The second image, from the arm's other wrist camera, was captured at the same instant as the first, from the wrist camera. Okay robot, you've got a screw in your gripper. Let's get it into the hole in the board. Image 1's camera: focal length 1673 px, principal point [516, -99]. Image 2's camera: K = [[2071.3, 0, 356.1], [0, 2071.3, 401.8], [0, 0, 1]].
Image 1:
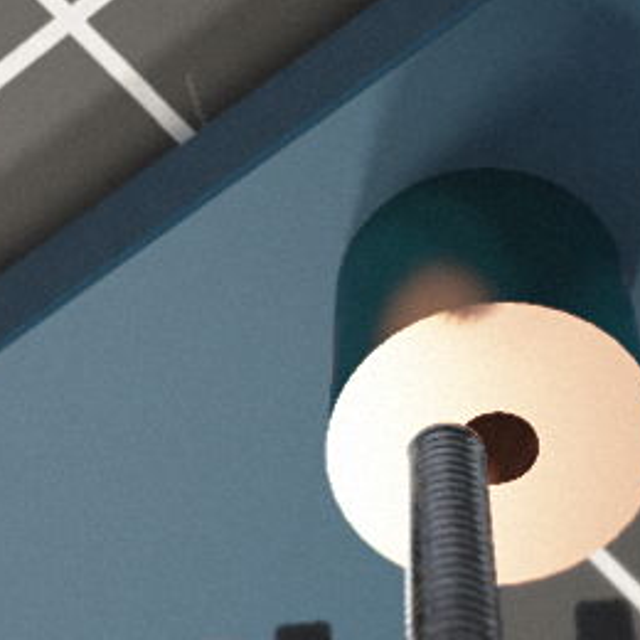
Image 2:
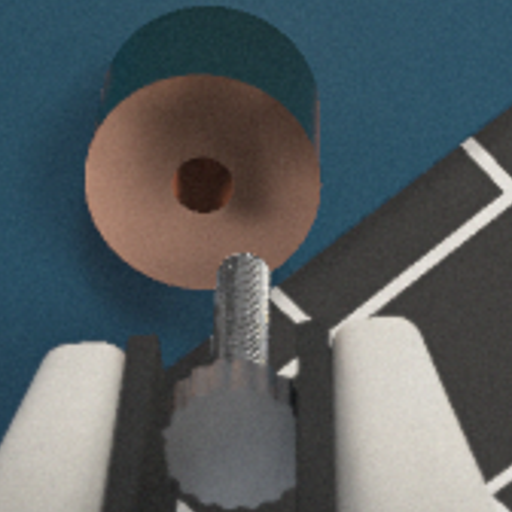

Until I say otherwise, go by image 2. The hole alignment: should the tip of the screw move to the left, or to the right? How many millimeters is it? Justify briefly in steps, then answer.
Tip at [243, 274], hole at [202, 185]
Gap along the axis ≈ 6.2 mm
Pushed straight in, it lands at [245, 236]
Its miss has a component of 46.9 px to the right
Scale that way ≈ 13.33 px/mm
Offset = 46.9 / 13.33 = 3.5 mm
Answer: left, 3.5 mm
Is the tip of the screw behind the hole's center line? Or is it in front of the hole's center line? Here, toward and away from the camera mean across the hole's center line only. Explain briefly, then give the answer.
Image 2: tip at [243, 274], hole at [202, 185]
Image 1: tip at [445, 455], hole at [496, 448]
Let g be the gap along the axis, d the offset away from image 2's camera, and s the offset to the right in image 2
s ≈ 3.5 mm
In image 2 it looks 6.1 mm out along the axis: 0.42 g + 0.91 d - 0.02 s = 6.1
In image 1 it looks 0.0 mm out along the axis: 0.61 g - 0.77 d - 0.19 s = 0.0
Solving: g = 6.1 mm, d = 4.0 mm
Answer: behind
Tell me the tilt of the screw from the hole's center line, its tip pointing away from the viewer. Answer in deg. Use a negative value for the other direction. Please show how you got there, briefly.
If it were straight, the screw would be seen about 27° from end-on
It's seen about 30° from end-on
Its tail end leans 30 - 27 = 3° away from the viewer, so its tip points toward the viewer
Answer: -3
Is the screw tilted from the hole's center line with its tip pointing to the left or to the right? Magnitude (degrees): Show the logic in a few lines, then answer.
Tip at [243, 274]
20 mm back along its center line: [236, 427]
If it were straight, that would be at [235, 415]
The difference has a component of 2.7 px to the right
At about 15.41 px/mm, that's 2.7 / 15.41 = 0.2 mm
Its tail end leans asin(0.2 / 20) = 1° that way, so its tip points to the left
Answer: left, 1°
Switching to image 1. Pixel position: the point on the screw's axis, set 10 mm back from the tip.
[452, 597]
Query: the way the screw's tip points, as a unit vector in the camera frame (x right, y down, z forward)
[-0.07, -0.28, 0.96]
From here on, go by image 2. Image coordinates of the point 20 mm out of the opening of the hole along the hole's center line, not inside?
[189, 312]
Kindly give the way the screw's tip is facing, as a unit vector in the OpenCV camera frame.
[-0.02, -0.55, 0.83]
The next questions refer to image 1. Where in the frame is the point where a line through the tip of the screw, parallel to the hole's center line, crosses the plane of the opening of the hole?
[441, 378]
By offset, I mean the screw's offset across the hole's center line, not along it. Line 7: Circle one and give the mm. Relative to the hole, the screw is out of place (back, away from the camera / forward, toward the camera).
Forward, toward the camera, 4.6 mm
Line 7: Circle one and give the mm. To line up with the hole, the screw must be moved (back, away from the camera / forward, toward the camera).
Back, away from the camera, 4.6 mm
